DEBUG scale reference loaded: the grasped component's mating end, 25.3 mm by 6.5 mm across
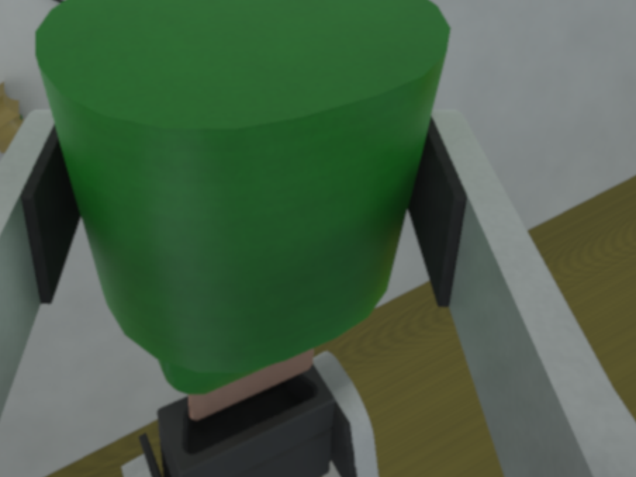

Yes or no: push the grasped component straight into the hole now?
Yes. It's lined up and straight, so guide it straight in.
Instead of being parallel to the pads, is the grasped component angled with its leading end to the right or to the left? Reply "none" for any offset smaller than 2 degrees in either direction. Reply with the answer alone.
none
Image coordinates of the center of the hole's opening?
(246, 403)
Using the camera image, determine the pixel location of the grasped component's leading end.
(247, 380)
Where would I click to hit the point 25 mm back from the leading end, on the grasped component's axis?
(246, 282)
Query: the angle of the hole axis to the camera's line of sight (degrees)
35
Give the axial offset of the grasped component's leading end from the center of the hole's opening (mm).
6
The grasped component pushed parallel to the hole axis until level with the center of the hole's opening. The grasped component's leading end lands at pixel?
(247, 401)
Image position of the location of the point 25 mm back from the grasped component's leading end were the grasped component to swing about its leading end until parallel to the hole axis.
(246, 282)
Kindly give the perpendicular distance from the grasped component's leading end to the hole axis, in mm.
0
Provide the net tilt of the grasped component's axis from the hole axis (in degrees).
0
